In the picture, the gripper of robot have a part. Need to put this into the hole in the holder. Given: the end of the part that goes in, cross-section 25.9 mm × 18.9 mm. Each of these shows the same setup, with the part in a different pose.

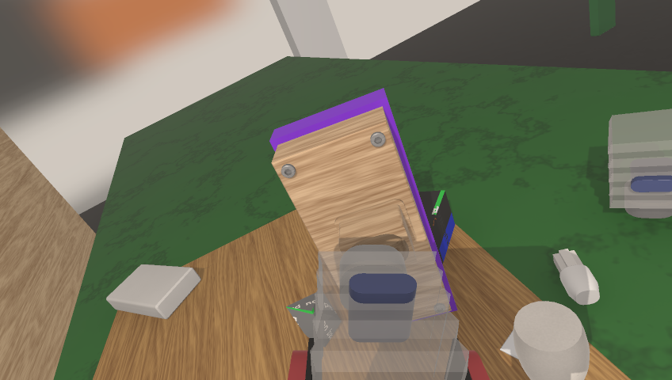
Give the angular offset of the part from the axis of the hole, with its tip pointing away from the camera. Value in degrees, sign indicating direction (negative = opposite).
-1
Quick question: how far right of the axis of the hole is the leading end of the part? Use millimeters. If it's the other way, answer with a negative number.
-3.0
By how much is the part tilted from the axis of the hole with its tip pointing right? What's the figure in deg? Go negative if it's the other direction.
0
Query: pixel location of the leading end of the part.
(371, 262)
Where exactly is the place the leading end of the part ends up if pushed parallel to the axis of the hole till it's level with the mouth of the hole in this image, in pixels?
(370, 249)

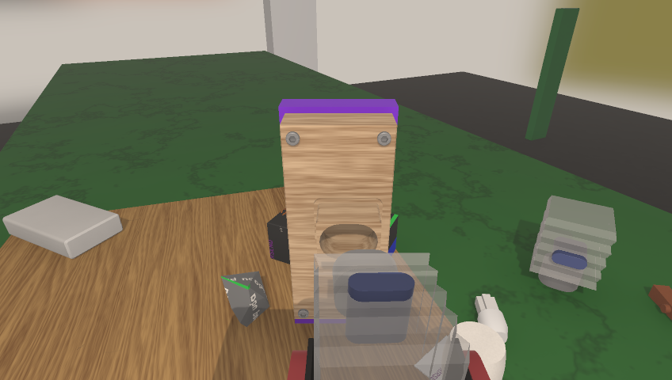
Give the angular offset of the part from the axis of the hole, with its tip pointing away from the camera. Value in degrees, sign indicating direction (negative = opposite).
0
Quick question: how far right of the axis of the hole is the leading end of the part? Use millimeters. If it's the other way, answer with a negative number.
5.9
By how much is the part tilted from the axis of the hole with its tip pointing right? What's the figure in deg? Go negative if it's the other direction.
-3
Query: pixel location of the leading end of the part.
(363, 267)
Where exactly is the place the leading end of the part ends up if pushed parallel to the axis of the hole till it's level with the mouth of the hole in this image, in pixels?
(361, 241)
